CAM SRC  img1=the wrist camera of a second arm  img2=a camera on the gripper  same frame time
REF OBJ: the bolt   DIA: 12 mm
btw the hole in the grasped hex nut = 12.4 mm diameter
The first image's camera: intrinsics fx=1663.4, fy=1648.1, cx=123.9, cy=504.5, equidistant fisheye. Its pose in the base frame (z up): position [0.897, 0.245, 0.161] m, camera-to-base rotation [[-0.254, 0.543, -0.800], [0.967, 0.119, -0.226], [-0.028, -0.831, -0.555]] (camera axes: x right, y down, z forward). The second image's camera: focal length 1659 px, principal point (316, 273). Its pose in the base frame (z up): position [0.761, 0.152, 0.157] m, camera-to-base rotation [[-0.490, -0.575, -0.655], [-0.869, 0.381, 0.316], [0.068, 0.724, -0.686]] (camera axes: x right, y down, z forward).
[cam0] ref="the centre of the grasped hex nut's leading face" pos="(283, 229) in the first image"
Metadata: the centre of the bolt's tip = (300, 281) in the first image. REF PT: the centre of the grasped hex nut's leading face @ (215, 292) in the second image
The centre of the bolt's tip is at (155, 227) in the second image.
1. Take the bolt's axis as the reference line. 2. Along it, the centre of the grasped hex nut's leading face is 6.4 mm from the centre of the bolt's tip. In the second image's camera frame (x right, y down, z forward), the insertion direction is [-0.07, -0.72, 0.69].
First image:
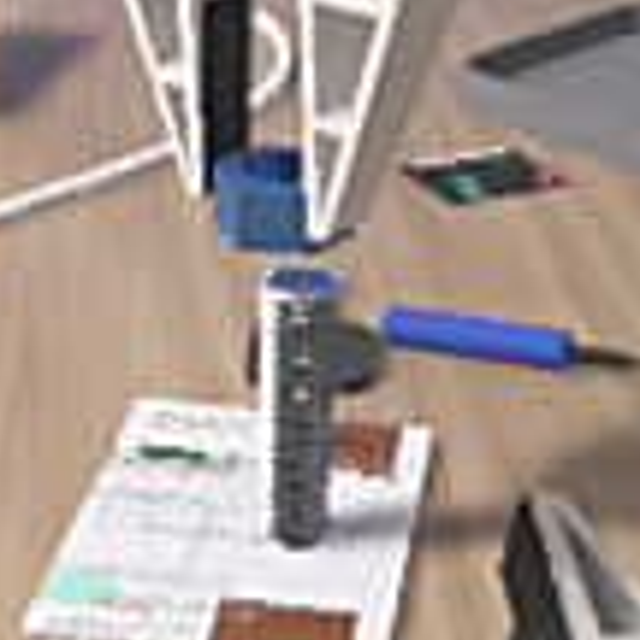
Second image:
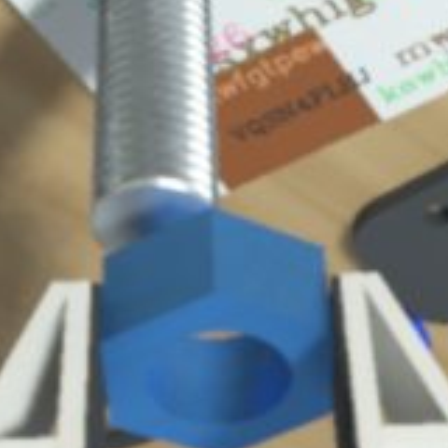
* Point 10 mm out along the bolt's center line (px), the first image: (302, 221)
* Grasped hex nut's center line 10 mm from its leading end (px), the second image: (219, 378)
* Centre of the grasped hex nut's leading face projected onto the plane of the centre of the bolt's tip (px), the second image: (213, 241)
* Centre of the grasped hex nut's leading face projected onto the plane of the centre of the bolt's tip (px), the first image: (283, 266)
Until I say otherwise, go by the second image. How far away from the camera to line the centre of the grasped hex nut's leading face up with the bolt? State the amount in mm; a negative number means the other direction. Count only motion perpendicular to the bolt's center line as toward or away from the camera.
-2.0
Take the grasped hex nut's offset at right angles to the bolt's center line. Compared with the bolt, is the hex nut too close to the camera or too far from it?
Too far
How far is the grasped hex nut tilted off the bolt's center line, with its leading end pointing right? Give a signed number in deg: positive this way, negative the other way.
0
